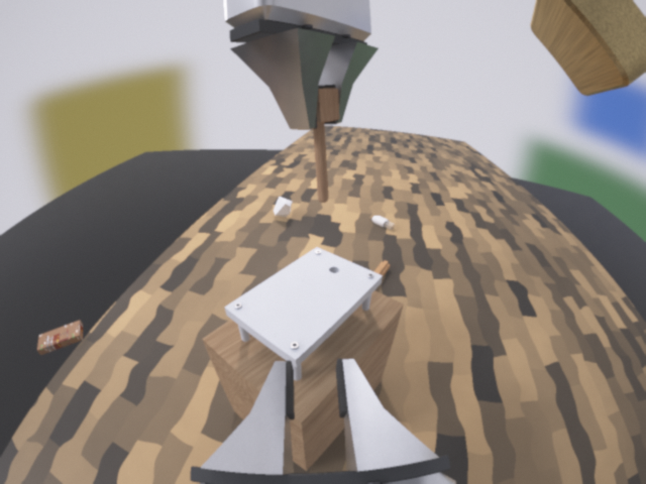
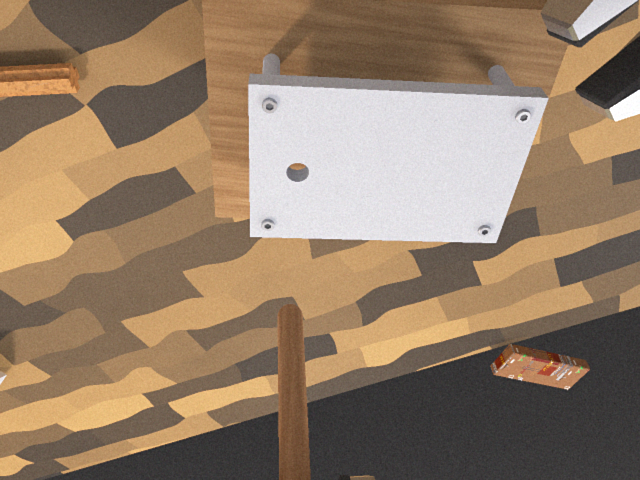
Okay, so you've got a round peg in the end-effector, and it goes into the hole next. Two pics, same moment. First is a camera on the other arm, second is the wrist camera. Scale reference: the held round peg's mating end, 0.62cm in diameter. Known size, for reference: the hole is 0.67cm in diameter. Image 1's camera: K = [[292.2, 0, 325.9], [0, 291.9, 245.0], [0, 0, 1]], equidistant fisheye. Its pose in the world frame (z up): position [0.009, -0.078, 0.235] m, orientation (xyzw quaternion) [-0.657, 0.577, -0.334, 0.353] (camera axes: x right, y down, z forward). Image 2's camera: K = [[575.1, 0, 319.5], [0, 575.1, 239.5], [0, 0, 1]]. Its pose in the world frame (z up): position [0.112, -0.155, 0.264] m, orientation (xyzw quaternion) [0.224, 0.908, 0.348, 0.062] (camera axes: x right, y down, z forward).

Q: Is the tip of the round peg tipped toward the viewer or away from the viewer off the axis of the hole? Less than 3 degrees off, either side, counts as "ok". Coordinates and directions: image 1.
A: ok
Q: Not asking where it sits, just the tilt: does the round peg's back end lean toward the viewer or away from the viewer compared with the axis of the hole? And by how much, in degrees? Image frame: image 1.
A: 1.9 degrees away
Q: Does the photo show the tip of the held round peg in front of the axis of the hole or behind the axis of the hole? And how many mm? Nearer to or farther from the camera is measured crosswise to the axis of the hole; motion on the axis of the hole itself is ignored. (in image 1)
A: 8.3 mm behind
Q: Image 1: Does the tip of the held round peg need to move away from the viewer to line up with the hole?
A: No
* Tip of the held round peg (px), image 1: (323, 202)
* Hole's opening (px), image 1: (334, 269)
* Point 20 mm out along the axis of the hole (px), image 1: (335, 242)
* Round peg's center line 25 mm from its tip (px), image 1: (320, 160)
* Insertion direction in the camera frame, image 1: [-0.03, 0.85, 0.53]
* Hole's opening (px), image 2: (297, 172)
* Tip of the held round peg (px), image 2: (289, 306)
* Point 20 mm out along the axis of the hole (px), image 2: (298, 216)
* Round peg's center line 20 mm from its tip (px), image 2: (292, 378)
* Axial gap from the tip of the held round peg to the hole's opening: 41.5 mm
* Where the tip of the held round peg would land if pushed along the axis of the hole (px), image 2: (289, 203)
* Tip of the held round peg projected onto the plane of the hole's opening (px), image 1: (321, 261)
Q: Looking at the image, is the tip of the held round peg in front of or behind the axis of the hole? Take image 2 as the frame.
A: Behind
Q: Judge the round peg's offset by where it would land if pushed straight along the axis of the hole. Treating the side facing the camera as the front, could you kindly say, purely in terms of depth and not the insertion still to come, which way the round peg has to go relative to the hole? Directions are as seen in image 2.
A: Toward the front
